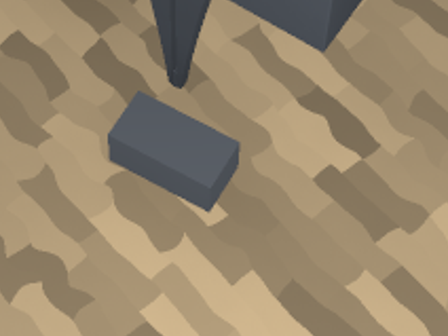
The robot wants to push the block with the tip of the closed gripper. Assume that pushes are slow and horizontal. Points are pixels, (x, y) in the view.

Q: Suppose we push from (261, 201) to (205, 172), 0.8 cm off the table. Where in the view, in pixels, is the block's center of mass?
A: (173, 151)

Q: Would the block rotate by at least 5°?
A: No
